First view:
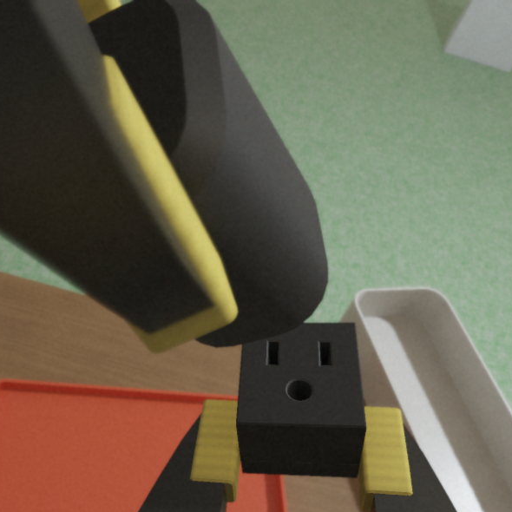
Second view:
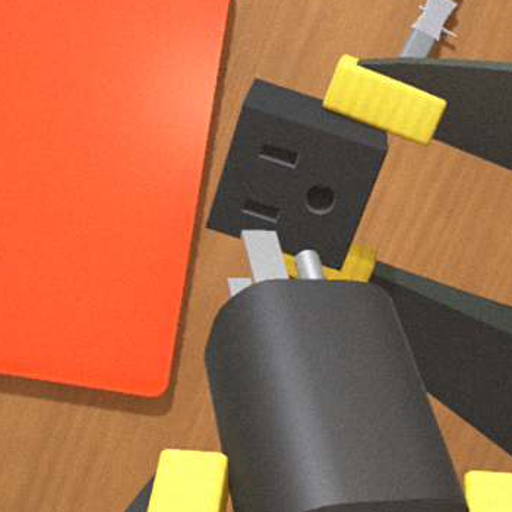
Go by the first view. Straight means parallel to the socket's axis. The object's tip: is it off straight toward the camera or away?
Away, by 24°.
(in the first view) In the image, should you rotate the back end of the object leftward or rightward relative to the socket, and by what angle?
Rightward, 18°
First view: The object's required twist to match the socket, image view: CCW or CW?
CW
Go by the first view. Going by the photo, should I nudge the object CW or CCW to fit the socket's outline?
Nudge it 5° CW.
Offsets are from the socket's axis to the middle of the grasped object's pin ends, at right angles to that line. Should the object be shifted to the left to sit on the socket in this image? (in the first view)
No
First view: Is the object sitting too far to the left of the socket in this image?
Yes
